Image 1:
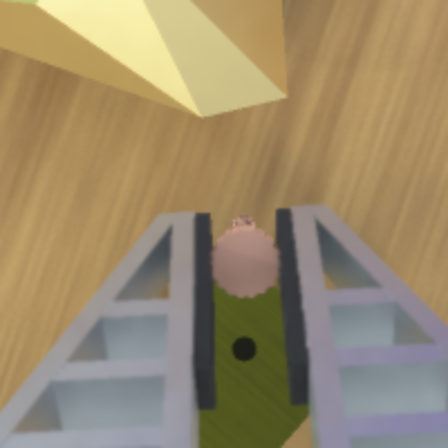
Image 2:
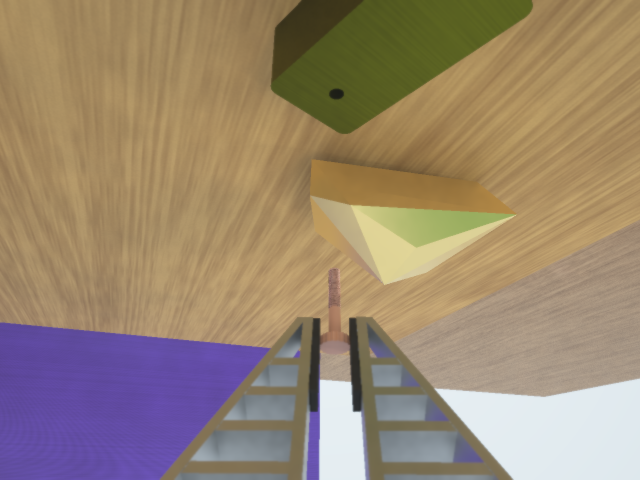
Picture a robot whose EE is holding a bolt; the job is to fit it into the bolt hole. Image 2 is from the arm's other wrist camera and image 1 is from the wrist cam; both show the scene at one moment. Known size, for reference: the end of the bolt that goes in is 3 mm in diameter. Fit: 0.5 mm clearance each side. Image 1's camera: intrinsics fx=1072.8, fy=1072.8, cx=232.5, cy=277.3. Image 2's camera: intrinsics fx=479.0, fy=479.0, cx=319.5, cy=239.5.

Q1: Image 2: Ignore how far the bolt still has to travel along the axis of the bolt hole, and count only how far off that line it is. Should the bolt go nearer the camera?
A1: Yes
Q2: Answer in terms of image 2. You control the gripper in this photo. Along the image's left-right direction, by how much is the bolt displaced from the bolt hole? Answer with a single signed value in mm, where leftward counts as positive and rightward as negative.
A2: +1 mm
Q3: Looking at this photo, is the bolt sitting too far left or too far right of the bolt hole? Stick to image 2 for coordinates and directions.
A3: It's sitting too far left.
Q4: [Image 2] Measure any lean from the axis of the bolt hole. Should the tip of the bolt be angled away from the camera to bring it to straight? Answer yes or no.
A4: no
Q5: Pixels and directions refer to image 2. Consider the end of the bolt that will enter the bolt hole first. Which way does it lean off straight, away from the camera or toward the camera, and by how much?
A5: Away from the camera, 12°
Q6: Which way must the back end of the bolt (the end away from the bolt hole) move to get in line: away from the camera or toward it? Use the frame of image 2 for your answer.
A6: Away from the camera
